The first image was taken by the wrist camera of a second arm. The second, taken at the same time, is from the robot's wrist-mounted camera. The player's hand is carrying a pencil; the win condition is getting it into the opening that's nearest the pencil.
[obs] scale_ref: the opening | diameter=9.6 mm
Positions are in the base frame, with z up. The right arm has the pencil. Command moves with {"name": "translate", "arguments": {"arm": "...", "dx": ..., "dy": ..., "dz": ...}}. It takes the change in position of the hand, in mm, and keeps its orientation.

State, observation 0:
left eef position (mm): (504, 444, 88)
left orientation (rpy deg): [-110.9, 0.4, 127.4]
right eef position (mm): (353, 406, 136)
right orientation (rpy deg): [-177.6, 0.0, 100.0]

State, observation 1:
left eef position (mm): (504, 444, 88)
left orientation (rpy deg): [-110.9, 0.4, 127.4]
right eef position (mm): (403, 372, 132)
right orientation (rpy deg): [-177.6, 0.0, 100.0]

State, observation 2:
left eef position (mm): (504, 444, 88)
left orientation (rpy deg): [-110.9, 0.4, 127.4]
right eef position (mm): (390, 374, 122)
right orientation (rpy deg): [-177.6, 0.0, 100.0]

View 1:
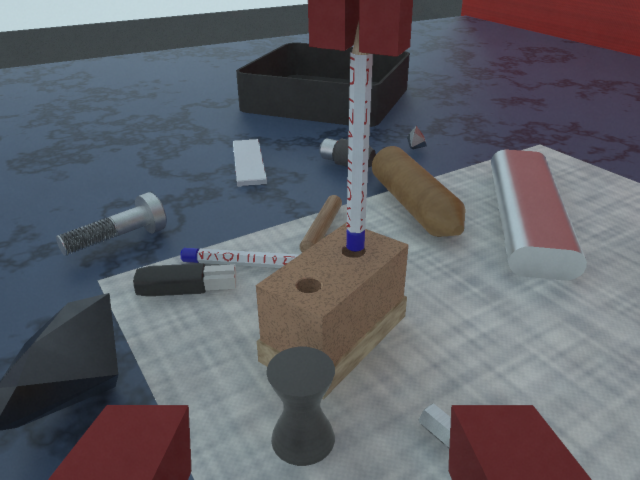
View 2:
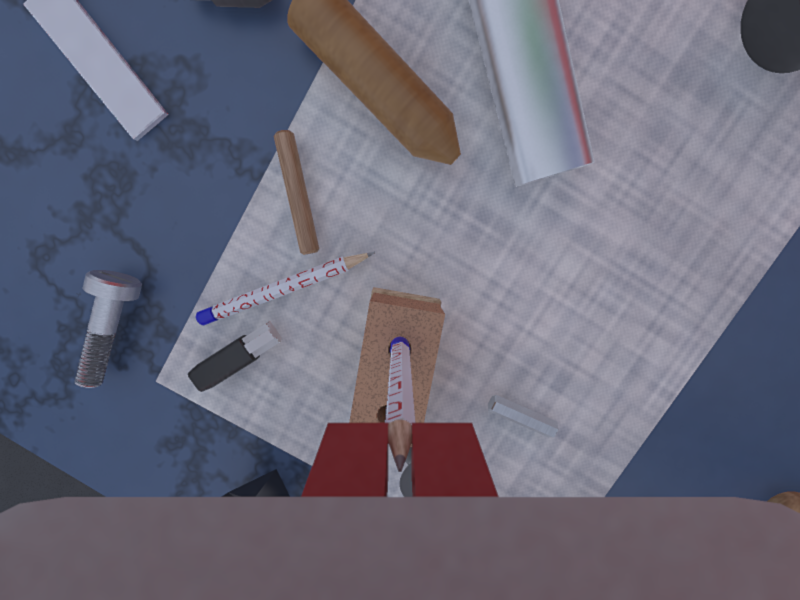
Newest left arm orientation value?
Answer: [-110.9, 0.4, 127.4]
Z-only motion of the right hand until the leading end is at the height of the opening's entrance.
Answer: {"name": "translate", "arguments": {"arm": "right", "dx": 0, "dy": 0, "dz": 0}}
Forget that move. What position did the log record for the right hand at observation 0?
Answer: (353, 406, 136)
